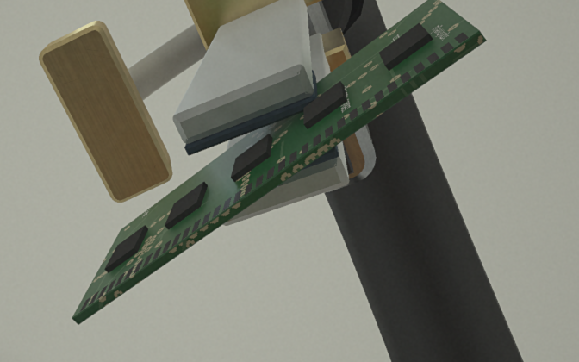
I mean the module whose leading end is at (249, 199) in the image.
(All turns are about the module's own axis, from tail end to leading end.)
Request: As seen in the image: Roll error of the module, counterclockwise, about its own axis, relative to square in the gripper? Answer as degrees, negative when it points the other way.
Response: +16
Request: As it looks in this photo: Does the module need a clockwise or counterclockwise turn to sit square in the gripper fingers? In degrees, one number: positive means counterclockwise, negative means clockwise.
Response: -16
